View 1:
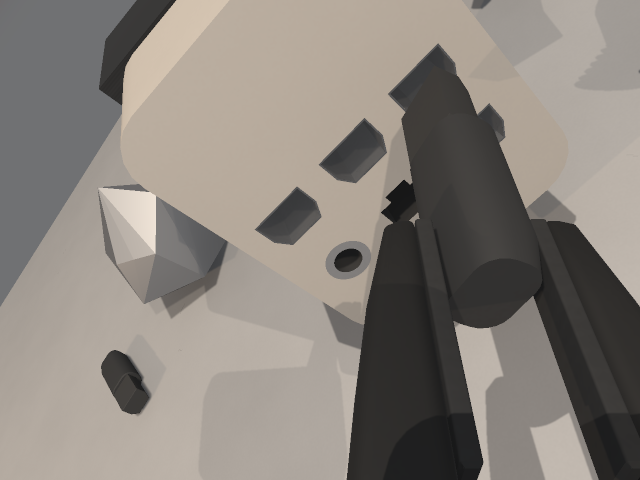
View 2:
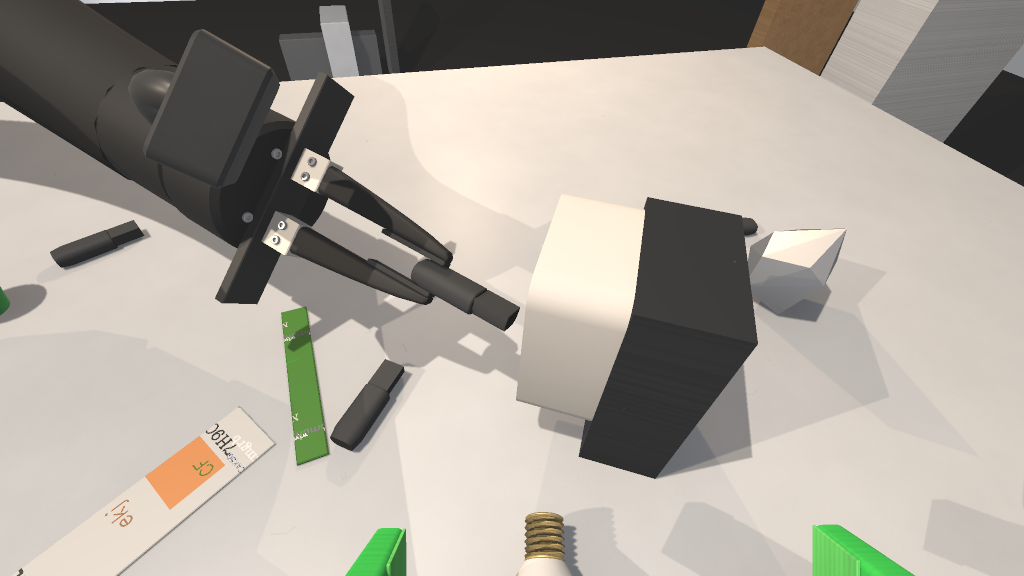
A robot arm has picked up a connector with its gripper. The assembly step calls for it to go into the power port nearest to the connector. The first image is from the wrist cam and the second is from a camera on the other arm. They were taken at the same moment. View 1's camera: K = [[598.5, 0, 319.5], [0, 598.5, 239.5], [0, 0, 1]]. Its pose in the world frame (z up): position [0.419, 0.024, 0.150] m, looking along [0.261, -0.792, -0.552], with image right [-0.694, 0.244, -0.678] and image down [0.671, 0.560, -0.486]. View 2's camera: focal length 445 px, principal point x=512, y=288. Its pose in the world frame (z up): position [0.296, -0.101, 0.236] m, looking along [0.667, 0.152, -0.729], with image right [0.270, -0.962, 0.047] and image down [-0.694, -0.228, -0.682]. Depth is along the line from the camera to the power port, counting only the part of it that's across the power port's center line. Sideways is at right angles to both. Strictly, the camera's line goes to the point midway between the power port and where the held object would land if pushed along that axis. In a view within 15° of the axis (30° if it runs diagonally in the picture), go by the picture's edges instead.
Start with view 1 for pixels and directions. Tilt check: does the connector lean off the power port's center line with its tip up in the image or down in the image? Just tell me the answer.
up
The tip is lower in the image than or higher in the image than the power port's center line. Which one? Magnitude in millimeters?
lower, 1.0 mm
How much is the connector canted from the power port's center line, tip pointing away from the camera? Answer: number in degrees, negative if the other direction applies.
+6
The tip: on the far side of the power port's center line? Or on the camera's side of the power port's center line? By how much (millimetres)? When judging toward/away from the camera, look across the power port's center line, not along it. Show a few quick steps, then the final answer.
View 1: tip at x=436, y=101, power port at x=427, y=84
View 2: tip at x=511, y=320, power port at x=529, y=328
Let g be the gap along the axis, d the offset away from view 1's camera, and s the offset downward in view 1
s ≈ 1.0 mm
In view 1 it looks 3.4 mm out along the axis: 0.52 g + 0.85 d - 0.01 s = 3.4
In view 2 it looks 8.2 mm out along the axis: 1.0 g - 0.07 d - 0.06 s = 8.2
Solving: g = 8.2 mm, d = -1.0 mm
Answer: camera's side, 1.0 mm
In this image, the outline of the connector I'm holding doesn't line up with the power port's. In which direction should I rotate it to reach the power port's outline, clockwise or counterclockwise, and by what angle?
Clockwise, 22°.
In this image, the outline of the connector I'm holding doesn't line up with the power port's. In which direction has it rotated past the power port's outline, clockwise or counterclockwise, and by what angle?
Counterclockwise, 22°.
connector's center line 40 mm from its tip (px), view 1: x=477, y=243
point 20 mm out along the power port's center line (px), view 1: x=471, y=125
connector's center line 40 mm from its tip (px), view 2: x=437, y=278
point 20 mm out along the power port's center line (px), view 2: x=485, y=317
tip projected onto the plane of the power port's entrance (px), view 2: x=530, y=324
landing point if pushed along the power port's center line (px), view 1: x=420, y=85
